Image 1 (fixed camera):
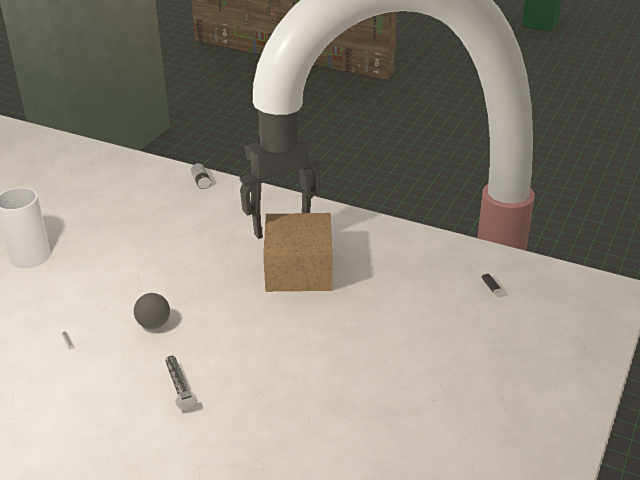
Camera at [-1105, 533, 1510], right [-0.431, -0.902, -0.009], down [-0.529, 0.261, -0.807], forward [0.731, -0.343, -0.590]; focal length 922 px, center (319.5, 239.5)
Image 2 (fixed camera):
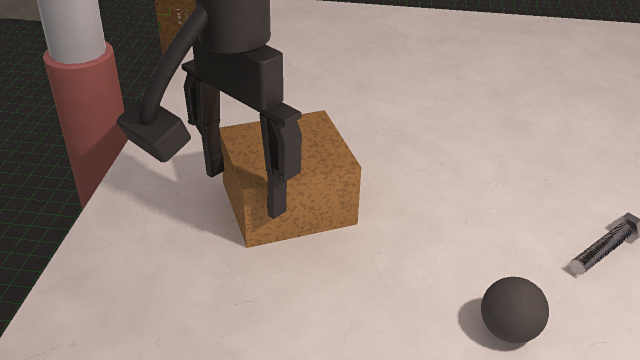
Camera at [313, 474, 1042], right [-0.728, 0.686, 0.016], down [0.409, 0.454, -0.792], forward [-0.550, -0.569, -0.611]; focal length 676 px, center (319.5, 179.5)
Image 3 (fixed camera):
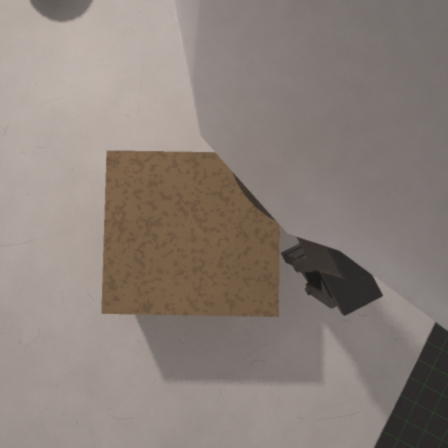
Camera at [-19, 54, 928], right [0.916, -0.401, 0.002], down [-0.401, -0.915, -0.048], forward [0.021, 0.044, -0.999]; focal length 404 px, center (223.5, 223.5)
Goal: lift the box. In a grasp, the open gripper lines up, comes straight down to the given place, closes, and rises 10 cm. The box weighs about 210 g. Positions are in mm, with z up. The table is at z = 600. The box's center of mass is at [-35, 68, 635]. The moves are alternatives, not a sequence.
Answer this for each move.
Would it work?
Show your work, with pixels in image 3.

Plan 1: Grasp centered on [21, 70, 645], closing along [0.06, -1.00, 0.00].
Open fingertips: [240, 151] and [291, 249]
Their height above the table: 45 mm
Way in: clear.
The fingers overlap it by 25 mm from their tips.
They meet a corner or a slope.
That's too steep for friction to hold.
Answer: No.

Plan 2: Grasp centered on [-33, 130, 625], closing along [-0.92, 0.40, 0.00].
Open fingertips: [114, 159] and [217, 158]
Their height above the table: 25 mm
Way in: a finger hits the box at [217, 155].
Answer: No.
